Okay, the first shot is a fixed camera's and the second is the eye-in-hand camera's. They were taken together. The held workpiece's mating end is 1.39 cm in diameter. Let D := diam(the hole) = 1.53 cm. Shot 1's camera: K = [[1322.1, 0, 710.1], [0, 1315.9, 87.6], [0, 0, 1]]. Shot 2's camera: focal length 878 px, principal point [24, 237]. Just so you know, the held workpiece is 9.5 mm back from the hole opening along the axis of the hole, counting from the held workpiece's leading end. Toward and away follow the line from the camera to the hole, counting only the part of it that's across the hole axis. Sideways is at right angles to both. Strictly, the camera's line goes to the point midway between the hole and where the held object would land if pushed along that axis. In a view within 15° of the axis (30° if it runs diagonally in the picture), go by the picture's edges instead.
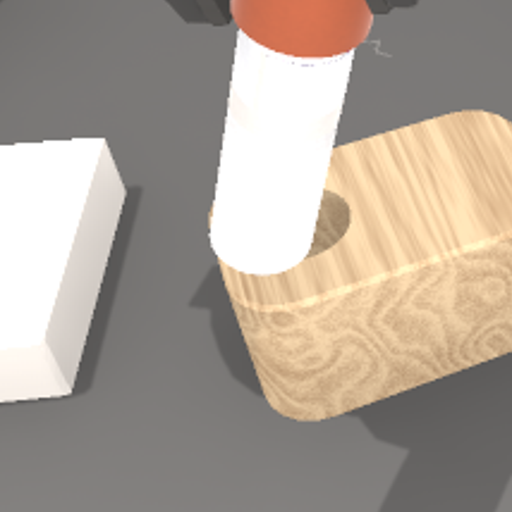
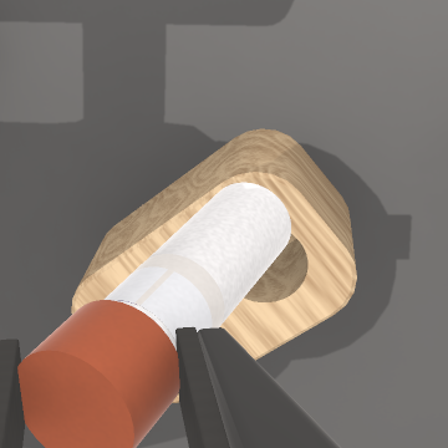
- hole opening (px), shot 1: [300, 223]
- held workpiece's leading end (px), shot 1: [260, 240]
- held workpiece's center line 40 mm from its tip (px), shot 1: [298, 35]
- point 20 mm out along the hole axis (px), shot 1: [273, 129]
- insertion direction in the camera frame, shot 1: [-0.01, 0.75, 0.66]
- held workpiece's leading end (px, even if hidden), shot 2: [251, 219]
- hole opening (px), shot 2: [262, 264]
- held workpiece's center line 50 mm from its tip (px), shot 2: [98, 382]
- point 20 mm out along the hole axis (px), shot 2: [257, 316]
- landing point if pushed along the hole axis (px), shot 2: [254, 199]
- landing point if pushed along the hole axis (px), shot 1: [274, 283]
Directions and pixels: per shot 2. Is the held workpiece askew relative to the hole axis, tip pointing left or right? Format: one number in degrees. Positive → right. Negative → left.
17.7
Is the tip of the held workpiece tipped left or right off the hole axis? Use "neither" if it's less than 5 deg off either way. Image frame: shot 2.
right
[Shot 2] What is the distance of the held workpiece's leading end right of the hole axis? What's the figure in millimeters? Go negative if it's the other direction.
-3
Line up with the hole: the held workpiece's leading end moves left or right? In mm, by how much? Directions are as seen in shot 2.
right, 3 mm
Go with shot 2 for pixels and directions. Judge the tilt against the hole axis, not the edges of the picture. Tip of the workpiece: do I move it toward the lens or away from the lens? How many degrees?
Away from the lens, 6.0°
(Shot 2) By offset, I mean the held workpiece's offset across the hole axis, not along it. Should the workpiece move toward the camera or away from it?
away
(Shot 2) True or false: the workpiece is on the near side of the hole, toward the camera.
True
